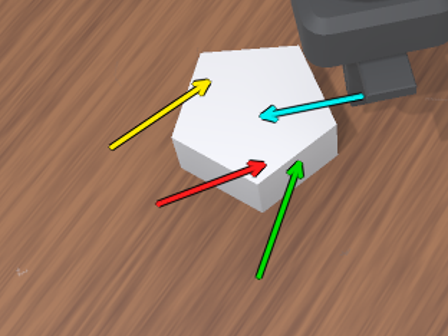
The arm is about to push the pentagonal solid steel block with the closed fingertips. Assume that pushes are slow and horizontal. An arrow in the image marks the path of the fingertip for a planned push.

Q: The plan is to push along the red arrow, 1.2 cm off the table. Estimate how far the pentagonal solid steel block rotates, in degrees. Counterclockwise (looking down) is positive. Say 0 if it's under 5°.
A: 27
